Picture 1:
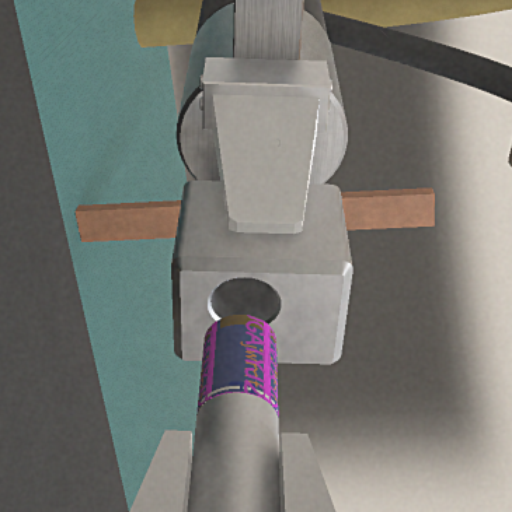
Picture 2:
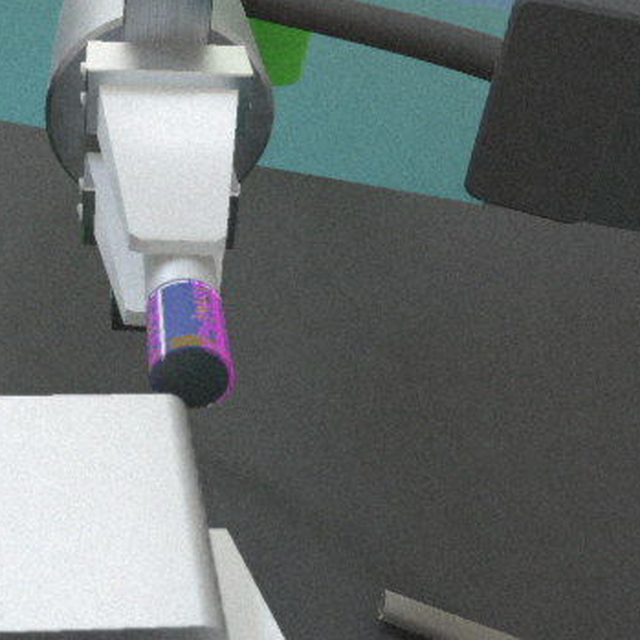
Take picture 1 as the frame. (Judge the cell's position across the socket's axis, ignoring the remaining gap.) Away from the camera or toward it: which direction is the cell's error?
Toward the camera.

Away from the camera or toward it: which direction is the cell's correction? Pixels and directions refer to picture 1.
Away from the camera.

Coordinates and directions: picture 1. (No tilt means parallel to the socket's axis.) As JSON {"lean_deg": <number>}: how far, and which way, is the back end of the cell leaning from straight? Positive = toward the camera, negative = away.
{"lean_deg": 3.9}

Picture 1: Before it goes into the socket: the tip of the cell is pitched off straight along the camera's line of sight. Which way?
Away from the lens

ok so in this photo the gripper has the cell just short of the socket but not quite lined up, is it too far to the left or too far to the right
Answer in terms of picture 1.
too far to the left

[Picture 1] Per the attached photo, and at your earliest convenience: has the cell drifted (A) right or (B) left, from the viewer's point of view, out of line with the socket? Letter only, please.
B

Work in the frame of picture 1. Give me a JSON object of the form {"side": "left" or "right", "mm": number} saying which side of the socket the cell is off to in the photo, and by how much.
{"side": "left", "mm": 1}
